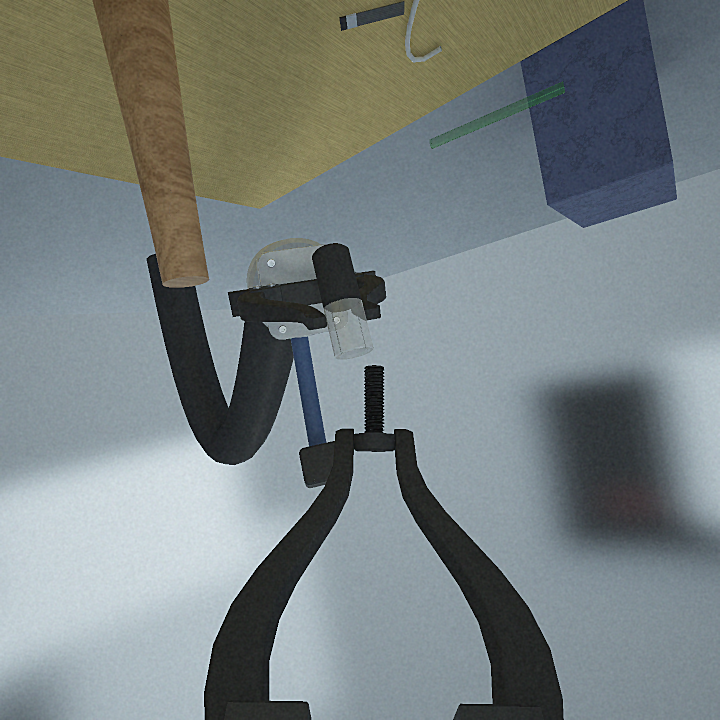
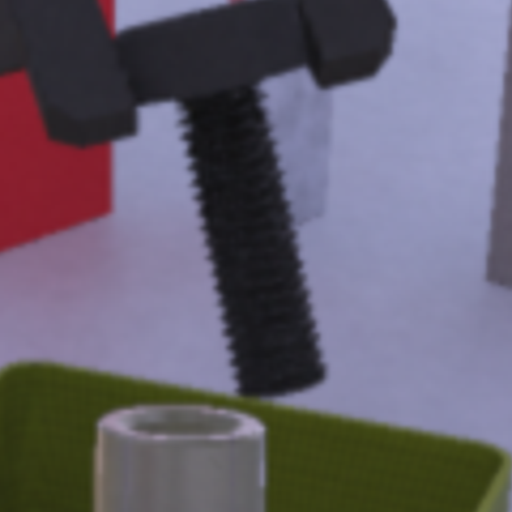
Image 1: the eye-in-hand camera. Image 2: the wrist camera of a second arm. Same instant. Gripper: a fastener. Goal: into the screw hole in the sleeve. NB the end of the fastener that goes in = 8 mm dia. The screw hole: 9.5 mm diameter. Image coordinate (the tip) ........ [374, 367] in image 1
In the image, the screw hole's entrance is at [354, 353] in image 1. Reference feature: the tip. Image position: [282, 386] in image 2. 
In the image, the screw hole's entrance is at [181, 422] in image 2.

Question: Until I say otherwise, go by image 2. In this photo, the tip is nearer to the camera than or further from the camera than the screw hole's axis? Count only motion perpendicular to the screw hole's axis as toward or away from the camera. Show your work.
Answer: Image 2: tip at [282, 386], screw hole at [181, 422]
Image 1: tip at [374, 367], screw hole at [354, 353]
Let g be the gap along the axis, d the offset away from image 2's camera, and s the offset to the right in image 2
s ≈ 8.5 mm
In image 2 it looks 3.3 mm out along the axis: 0.98 g + 0.21 d - 0.01 s = 3.3
In image 1 it looks 6.9 mm out along the axis: 0.98 g - 0.21 d + 0.06 s = 6.9
Solving: g = 5.0 mm, d = -7.2 mm
Answer: nearer
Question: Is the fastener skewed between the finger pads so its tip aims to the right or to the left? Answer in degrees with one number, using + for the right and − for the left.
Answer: 0
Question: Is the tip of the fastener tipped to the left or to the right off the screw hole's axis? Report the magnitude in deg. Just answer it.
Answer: 14° right
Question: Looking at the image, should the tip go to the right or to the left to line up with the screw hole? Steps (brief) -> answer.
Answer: Tip at [282, 386], screw hole at [181, 422]
Gap along the axis ≈ 4.9 mm
Pushed straight in, it lands at [280, 444]
Its miss has a component of 99.9 px to the right
Scale that way ≈ 11.69 px/mm
Offset = 99.9 / 11.69 = 8.5 mm
Answer: left
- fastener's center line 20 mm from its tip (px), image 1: [374, 419]
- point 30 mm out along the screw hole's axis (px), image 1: [373, 434]
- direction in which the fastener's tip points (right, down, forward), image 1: [0.01, -0.97, 0.23]
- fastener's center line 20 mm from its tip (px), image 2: [231, 153]
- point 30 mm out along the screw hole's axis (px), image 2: [189, 80]
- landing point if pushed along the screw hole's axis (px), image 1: [371, 355]
